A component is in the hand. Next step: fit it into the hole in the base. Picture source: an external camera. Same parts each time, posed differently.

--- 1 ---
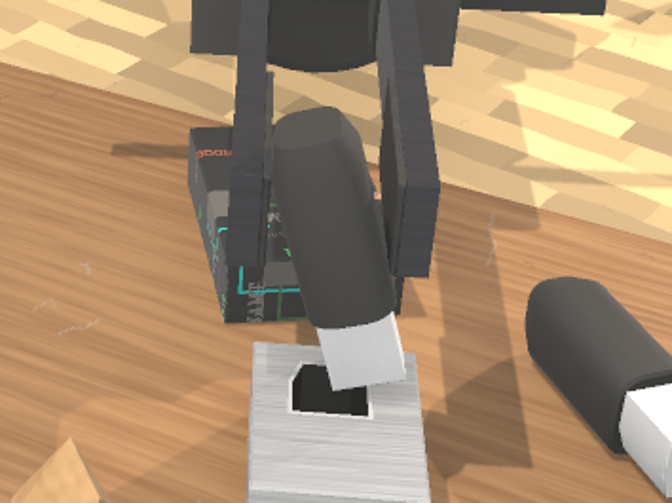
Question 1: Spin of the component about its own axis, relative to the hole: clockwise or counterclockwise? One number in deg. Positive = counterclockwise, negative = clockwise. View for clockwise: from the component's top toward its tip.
0

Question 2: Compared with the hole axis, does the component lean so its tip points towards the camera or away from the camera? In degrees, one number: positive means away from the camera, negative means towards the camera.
0

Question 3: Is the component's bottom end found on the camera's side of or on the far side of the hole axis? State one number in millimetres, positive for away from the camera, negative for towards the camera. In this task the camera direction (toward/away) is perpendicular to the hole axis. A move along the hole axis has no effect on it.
6.6

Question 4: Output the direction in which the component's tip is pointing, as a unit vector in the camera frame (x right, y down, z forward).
[0.28, 0.86, 0.42]

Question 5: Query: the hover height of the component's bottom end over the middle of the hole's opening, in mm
2.1

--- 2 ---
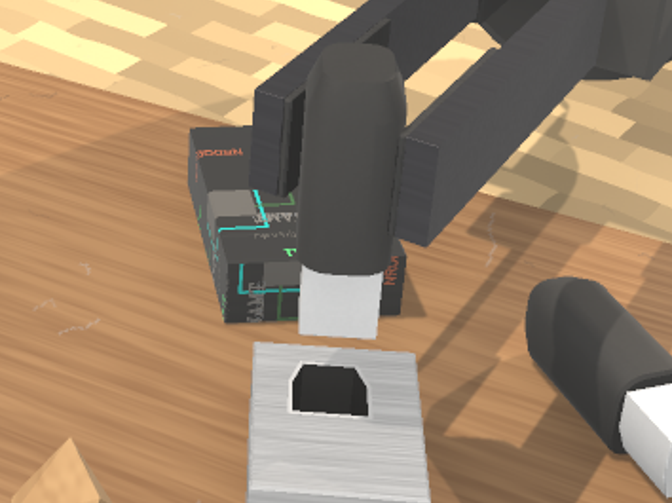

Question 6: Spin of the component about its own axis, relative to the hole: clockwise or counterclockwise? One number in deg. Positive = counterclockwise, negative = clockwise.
0

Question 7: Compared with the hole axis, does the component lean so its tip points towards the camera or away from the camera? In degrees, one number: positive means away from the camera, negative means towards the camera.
0

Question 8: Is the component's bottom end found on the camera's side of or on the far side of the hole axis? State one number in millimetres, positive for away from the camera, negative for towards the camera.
0.0

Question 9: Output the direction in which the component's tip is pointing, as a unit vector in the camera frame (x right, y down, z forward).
[0.01, 0.87, 0.50]

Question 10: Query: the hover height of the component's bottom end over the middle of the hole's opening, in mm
17.3

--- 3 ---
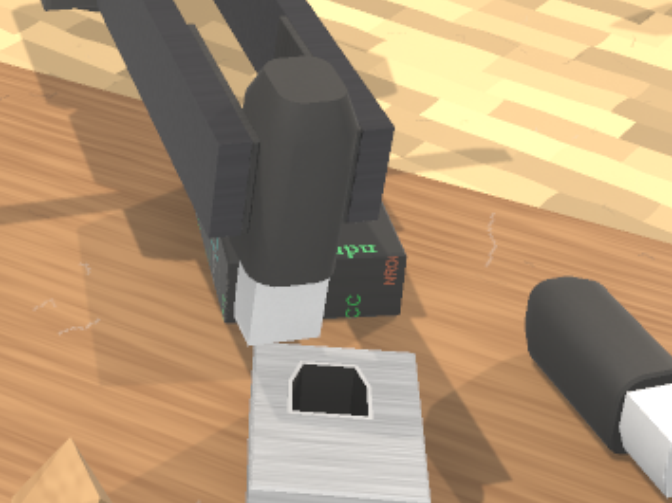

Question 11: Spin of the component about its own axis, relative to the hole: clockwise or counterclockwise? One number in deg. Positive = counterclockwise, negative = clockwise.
20

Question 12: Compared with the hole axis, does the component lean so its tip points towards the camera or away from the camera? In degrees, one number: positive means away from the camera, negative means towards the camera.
4

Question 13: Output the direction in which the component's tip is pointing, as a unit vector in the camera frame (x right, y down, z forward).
[-0.04, 0.83, 0.56]

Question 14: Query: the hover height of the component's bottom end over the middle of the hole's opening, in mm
15.3

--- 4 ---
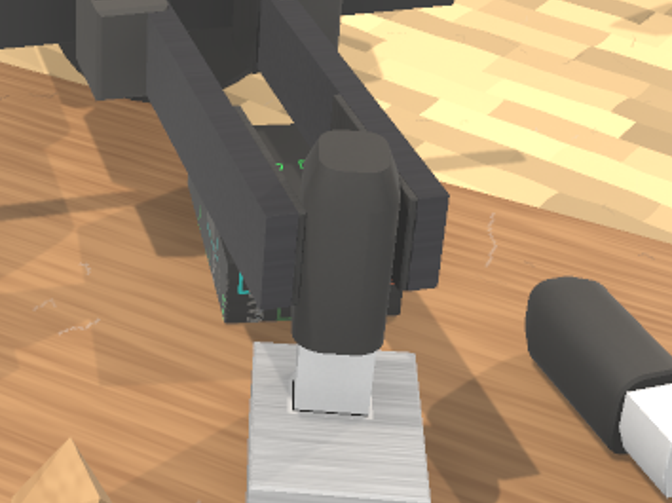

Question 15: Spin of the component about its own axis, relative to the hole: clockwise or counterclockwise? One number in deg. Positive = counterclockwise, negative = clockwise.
0

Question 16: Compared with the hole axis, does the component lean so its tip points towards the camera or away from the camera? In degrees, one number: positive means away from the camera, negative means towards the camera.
0

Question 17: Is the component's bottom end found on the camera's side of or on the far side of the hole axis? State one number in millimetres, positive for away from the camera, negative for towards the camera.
0.0

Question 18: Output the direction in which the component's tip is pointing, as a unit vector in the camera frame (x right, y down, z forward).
[0.00, 0.87, 0.50]

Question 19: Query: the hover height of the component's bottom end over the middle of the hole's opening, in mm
0.2

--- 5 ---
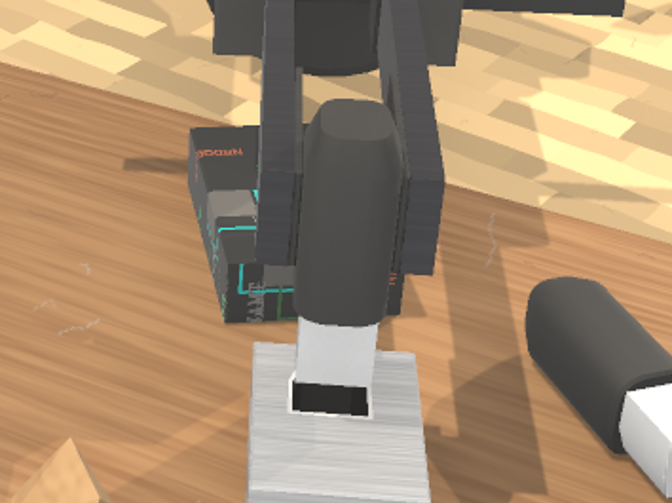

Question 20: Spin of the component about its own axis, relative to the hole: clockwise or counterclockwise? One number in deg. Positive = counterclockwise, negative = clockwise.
0

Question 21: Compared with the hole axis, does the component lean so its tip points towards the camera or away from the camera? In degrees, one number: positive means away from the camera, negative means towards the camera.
0

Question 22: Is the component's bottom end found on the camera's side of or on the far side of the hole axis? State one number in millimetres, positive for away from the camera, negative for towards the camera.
0.0

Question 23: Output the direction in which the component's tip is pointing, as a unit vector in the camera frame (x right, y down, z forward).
[0.00, 0.87, 0.50]

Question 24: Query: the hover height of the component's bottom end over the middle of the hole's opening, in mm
6.4

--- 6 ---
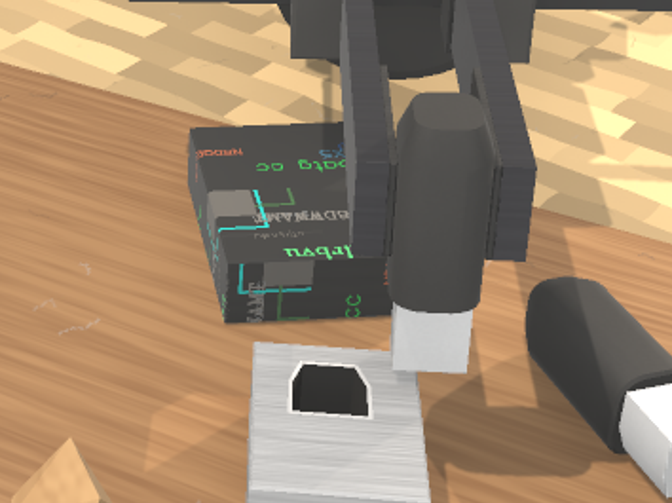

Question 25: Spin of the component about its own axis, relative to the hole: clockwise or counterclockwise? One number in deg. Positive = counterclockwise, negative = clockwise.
0

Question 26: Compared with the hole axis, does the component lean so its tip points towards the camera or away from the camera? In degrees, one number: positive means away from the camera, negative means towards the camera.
-1

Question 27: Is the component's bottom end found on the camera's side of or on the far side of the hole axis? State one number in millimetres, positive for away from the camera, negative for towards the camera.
11.9

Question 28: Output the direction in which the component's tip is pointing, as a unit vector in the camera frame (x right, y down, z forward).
[0.03, 0.88, 0.48]

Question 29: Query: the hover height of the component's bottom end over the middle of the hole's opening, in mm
3.2

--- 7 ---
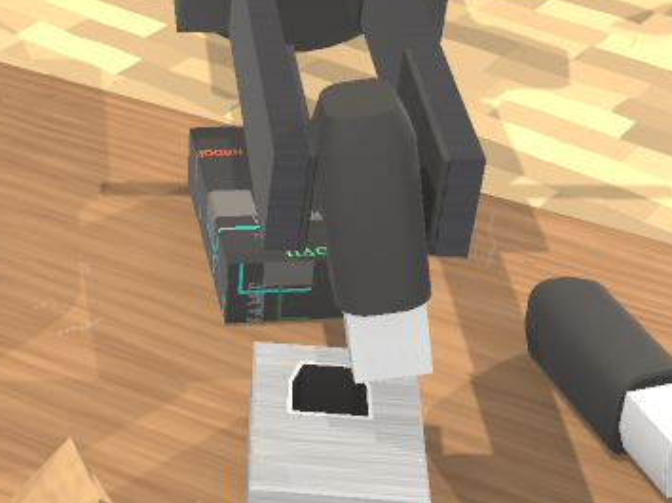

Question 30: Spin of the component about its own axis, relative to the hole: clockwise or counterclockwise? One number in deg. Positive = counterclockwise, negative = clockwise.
6

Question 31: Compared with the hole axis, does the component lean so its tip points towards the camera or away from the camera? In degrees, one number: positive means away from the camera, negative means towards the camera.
-2

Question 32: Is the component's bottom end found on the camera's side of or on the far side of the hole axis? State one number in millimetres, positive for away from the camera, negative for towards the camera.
-6.1

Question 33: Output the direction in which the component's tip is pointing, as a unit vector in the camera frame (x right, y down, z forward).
[0.18, 0.89, 0.42]

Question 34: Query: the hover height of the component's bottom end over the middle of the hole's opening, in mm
13.7

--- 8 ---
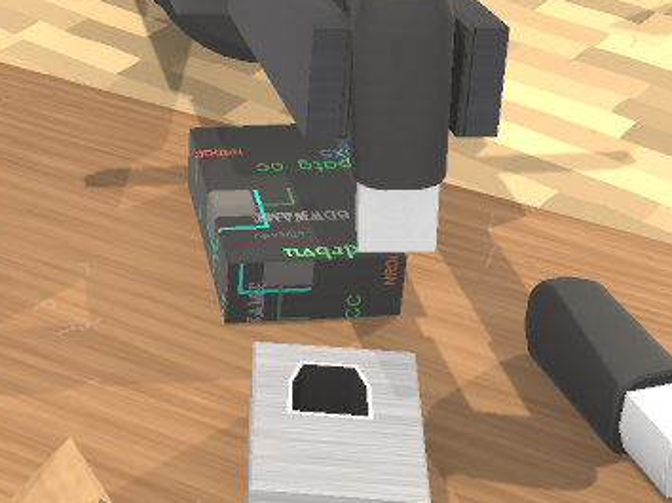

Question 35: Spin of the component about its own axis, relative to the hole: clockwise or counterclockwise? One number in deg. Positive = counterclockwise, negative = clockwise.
1

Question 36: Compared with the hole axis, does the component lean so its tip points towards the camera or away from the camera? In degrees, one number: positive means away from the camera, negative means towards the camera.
3

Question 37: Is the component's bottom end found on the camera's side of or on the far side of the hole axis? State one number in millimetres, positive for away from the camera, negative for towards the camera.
9.6

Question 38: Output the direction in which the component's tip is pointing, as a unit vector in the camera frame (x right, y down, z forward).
[0.08, 0.84, 0.53]

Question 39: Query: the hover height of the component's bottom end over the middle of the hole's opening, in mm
30.8
